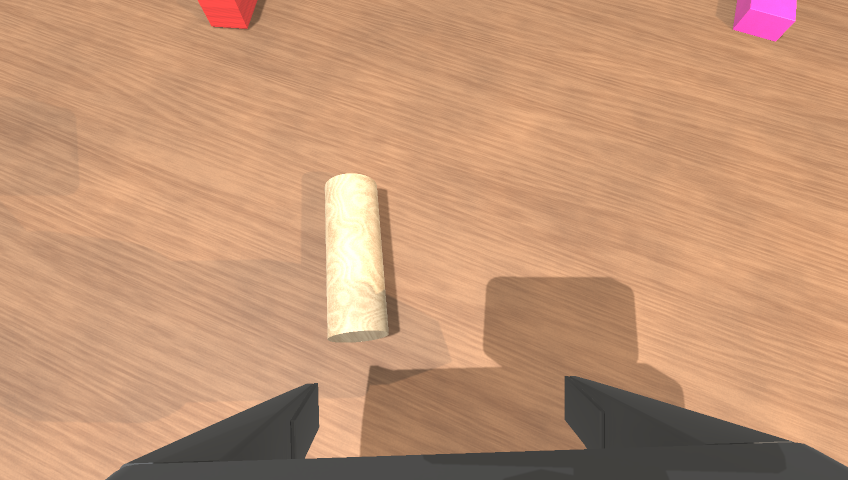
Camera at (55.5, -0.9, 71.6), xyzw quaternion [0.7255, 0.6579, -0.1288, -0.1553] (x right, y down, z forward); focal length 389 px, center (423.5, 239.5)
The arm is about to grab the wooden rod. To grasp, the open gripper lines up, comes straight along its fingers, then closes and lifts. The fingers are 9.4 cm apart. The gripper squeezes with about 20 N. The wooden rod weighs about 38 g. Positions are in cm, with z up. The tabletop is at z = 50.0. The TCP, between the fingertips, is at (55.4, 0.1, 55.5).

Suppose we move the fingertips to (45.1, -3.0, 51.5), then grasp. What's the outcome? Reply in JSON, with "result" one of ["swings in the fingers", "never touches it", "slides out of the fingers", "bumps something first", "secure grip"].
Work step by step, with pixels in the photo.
Open fingertips: (282, 217) and (445, 215)
Their height above the table: 1.5 cm
Way in: clear.
The fingers overlap it by 2.1 cm from their tips.
Width at the pads: 3.0 cm
Once gripped, the pads press on it head-on.
Weight: about 38 g
Center of mass: (354, 256)
The pads can hold that.
Answer: {"result": "secure grip"}
